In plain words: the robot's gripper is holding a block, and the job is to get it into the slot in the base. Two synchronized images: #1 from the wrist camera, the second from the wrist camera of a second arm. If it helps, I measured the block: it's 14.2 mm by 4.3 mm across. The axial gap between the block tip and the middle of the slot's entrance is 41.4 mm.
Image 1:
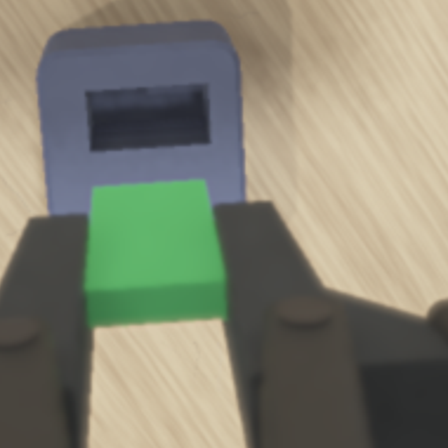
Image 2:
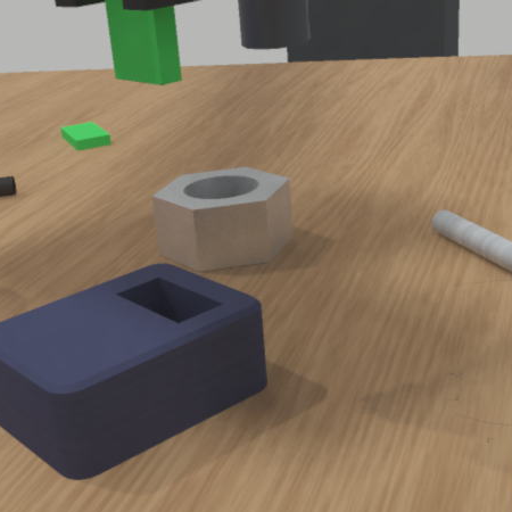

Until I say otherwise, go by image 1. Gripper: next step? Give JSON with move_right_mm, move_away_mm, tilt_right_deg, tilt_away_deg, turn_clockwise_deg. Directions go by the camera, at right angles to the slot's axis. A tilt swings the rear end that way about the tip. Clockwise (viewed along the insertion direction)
{"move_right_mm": 0.7, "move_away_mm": 2.0, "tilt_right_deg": 0, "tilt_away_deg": 0, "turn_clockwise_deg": 0}
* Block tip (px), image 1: (149, 199)
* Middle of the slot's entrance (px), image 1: (148, 117)
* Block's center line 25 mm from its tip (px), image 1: (155, 289)
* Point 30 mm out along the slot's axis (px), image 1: (154, 181)
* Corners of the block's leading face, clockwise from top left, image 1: (93, 187), (204, 179), (206, 211), (95, 218)
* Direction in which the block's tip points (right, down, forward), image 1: [-0.03, -0.22, 0.98]
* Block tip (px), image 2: (147, 79)
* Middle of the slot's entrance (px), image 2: (167, 299)
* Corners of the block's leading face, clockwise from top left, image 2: (115, 79), (134, 74), (182, 80), (161, 85)
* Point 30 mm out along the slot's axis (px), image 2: (149, 146)
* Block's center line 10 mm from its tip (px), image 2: (140, 20)
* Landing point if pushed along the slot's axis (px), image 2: (173, 294)
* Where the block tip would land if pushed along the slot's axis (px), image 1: (143, 106)
